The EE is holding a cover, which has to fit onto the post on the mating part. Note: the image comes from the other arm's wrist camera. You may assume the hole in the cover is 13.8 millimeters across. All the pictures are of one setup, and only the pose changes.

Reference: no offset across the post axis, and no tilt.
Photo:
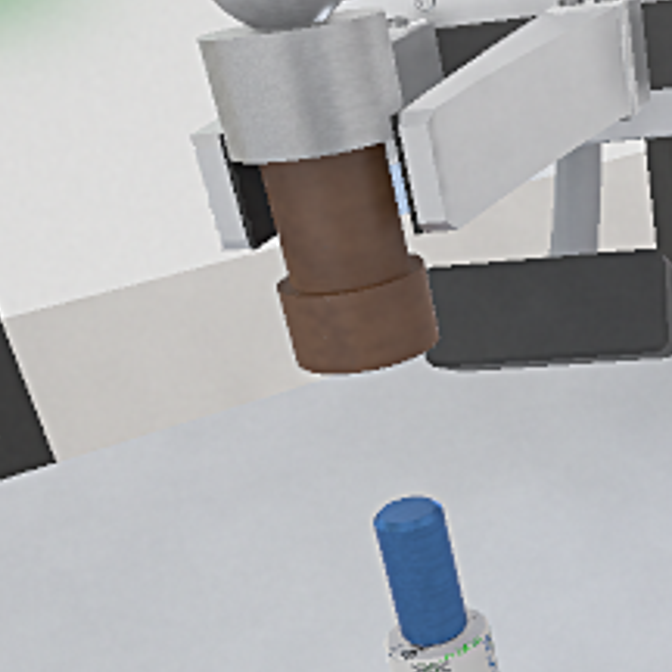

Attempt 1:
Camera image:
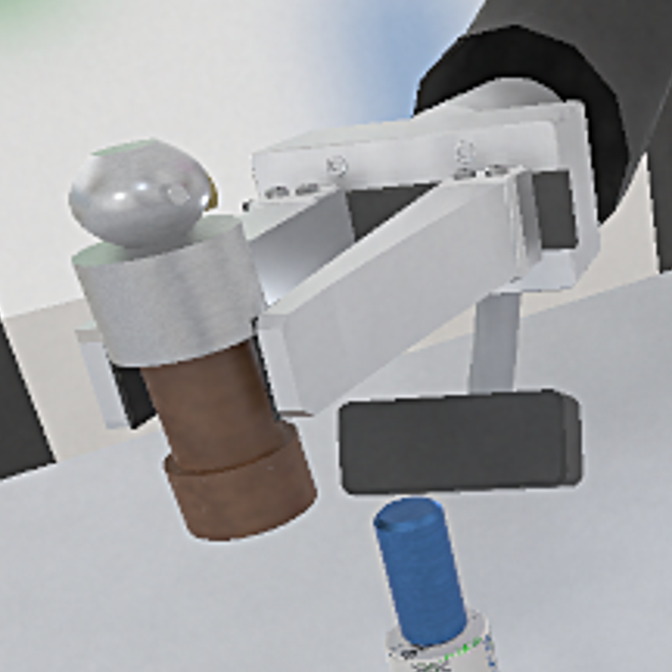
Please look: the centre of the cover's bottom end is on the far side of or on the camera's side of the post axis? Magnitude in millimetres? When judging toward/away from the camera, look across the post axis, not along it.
13 mm to the far side
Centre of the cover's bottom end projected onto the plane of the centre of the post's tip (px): (255, 516)

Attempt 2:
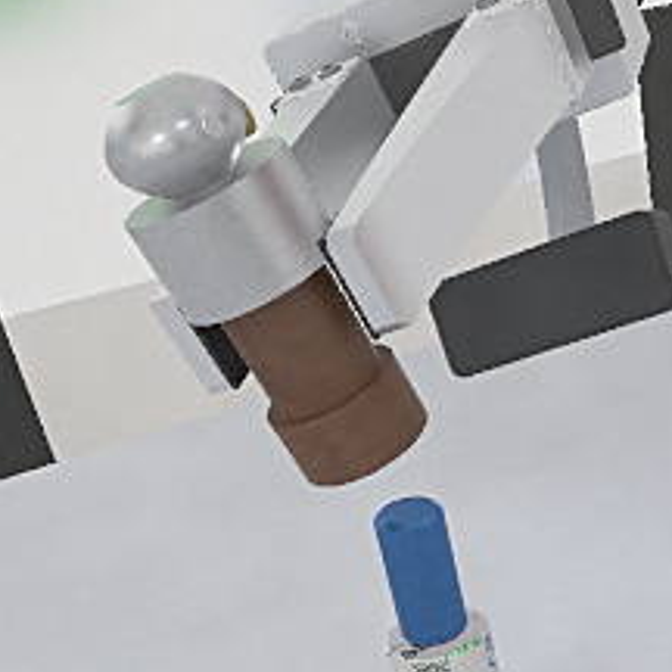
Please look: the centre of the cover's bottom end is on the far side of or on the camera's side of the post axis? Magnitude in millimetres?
1 mm to the far side
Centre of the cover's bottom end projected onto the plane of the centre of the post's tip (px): (383, 511)

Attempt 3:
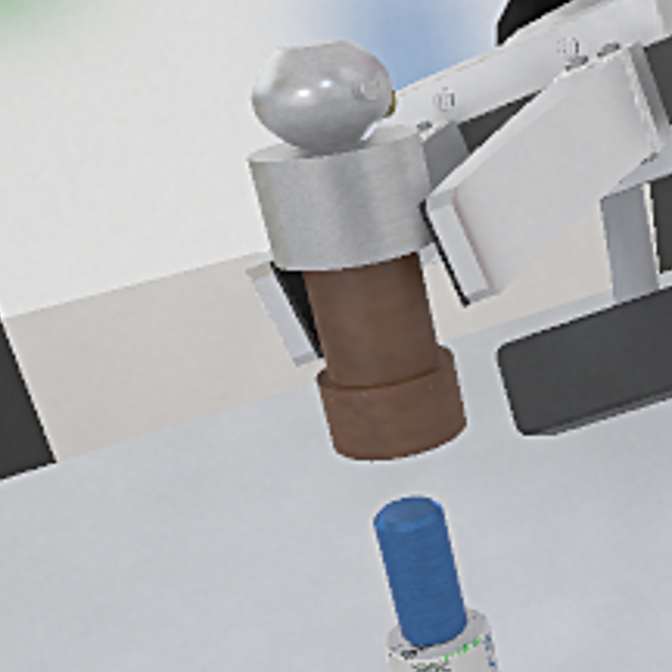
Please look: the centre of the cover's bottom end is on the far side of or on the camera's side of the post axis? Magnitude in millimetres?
6 mm to the far side
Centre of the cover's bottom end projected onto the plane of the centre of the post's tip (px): (414, 494)

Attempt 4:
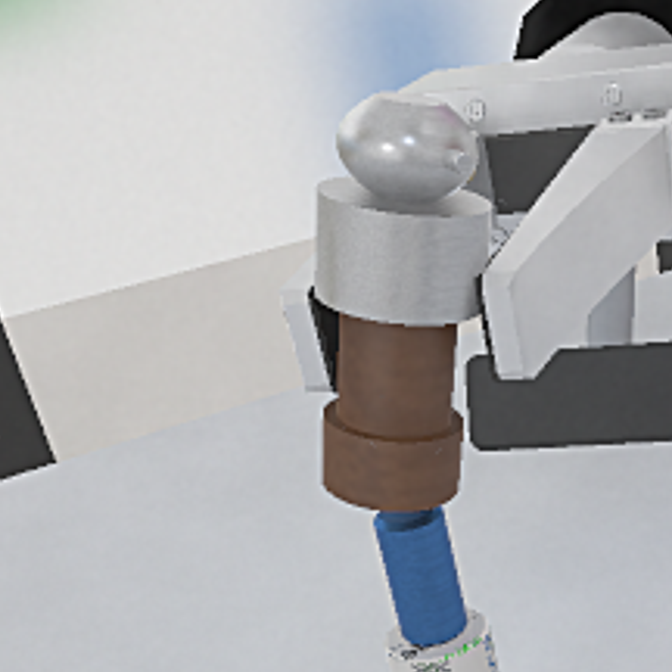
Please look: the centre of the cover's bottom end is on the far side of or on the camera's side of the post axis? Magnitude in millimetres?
0 mm
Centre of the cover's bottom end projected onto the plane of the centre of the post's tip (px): (397, 510)
